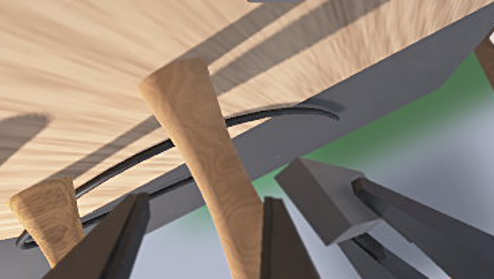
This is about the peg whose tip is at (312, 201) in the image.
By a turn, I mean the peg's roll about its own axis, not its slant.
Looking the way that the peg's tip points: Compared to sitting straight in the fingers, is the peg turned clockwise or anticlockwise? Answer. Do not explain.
Clockwise
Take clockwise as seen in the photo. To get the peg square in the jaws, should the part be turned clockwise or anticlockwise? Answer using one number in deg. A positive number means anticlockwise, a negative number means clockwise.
-6
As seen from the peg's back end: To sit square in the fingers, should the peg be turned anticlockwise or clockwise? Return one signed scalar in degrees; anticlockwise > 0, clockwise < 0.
6
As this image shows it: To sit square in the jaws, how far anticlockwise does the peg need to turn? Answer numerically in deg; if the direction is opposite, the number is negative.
-6
